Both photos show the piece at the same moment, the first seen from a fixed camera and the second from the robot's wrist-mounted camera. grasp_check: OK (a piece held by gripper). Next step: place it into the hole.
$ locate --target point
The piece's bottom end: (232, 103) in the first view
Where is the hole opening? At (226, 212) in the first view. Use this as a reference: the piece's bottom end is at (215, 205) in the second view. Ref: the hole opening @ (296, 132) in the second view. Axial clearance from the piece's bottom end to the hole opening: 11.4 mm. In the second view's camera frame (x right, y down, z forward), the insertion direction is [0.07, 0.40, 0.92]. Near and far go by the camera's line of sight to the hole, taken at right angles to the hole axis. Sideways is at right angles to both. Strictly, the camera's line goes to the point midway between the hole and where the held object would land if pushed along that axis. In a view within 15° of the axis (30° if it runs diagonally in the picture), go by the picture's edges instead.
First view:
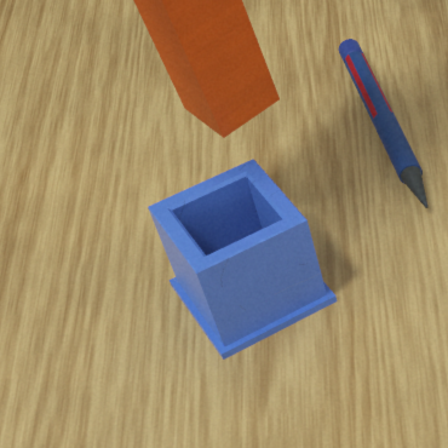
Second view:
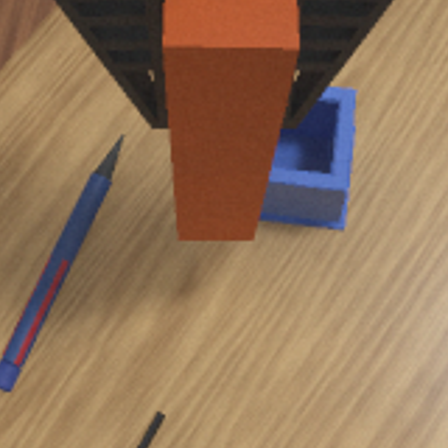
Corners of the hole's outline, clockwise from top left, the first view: (170, 207), (245, 173), (282, 217), (205, 253)
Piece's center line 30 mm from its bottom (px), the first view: (197, 22)
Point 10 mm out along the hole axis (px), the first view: (217, 186)
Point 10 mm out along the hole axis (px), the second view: (296, 118)
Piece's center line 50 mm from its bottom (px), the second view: (220, 134)
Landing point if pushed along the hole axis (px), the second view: (218, 217)
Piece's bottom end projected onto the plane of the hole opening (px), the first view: (241, 133)
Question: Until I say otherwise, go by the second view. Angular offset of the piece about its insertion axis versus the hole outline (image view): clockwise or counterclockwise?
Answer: counterclockwise
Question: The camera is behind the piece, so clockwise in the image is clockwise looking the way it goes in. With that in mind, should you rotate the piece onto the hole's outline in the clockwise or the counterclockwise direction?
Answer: Rotate it in the clockwise direction.
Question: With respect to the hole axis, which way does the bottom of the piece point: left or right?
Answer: Left
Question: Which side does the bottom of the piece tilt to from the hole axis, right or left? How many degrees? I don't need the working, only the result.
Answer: Left, 6°
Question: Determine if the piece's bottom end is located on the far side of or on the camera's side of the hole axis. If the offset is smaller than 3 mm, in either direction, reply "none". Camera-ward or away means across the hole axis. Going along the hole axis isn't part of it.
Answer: Camera's side
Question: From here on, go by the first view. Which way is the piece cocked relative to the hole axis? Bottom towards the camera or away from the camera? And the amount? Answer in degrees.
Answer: Away, 2°
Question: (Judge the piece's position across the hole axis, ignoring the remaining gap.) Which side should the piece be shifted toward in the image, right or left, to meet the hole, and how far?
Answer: Left, 11.2 mm
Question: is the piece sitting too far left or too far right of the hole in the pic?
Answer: too far right
